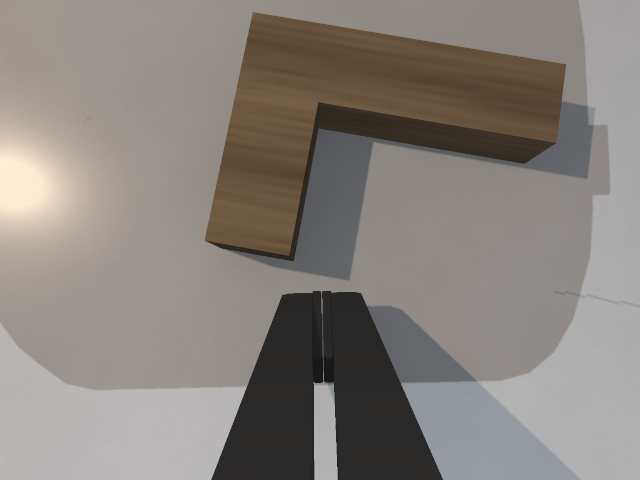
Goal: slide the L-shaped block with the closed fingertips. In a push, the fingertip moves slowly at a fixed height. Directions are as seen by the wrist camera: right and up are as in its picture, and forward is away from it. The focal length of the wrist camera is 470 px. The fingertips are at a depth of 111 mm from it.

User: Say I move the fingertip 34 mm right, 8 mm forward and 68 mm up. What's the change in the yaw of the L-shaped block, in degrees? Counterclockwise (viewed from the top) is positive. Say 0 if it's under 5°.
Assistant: 29

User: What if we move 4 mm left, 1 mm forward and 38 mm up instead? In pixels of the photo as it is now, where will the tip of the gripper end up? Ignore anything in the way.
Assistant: (306, 145)

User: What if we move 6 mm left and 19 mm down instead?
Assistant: (294, 383)
